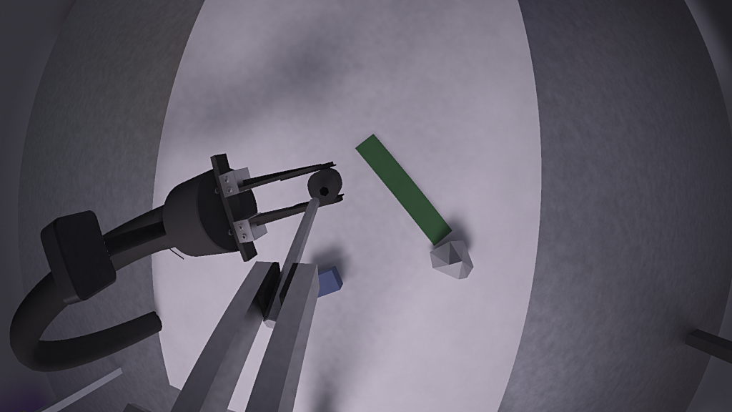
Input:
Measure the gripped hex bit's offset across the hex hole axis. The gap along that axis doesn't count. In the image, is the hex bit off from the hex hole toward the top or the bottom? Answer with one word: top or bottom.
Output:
bottom

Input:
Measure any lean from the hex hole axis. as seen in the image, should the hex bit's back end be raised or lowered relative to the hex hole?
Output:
it should be raised.

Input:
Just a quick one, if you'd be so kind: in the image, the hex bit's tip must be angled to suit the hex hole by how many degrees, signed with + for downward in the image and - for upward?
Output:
+15.1°

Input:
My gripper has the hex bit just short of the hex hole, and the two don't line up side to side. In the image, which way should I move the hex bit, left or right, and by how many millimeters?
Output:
Right, 3.6 mm

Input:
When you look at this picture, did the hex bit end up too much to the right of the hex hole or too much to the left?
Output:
left
